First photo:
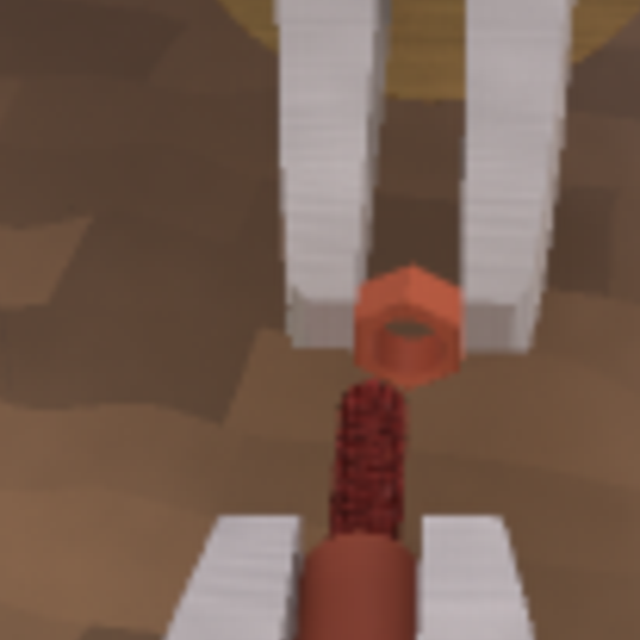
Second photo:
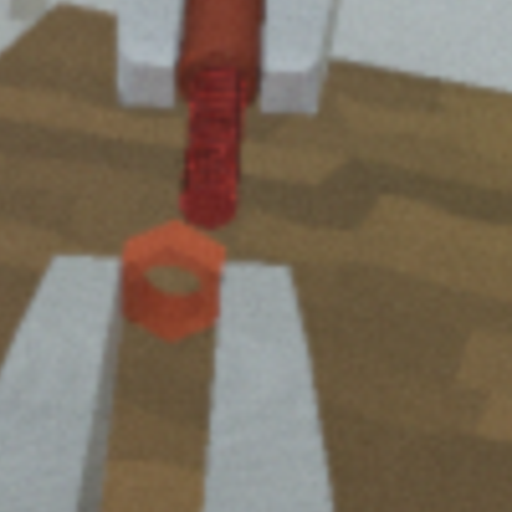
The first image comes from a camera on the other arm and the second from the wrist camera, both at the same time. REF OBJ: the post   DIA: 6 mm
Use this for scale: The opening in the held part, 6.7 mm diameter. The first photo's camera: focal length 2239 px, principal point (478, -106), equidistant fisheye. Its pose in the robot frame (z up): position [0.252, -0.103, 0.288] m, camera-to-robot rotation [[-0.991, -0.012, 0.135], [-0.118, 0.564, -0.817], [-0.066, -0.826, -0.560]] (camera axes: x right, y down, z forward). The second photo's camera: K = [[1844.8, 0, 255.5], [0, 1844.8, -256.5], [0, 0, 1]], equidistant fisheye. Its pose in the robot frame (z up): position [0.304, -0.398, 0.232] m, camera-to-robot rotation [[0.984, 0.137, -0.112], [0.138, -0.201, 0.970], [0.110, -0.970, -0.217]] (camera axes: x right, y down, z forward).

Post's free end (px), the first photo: (373, 406)
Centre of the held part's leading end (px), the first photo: (406, 347)
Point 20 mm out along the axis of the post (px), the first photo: (381, 281)
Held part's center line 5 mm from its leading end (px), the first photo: (411, 311)
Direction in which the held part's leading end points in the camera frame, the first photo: [-0.06, 0.51, -0.86]
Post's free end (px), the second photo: (208, 208)
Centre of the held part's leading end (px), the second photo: (176, 266)
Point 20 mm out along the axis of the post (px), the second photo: (197, 340)
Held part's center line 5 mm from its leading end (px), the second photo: (170, 294)
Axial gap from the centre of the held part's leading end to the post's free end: 9.2 mm
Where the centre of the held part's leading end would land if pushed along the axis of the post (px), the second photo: (182, 208)
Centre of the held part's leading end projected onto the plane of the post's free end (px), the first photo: (403, 408)

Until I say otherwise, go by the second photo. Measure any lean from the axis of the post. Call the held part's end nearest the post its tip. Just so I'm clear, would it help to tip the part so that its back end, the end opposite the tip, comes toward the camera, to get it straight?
No

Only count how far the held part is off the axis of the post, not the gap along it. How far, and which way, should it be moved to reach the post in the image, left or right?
2.6 mm right

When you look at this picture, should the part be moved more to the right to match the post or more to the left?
right
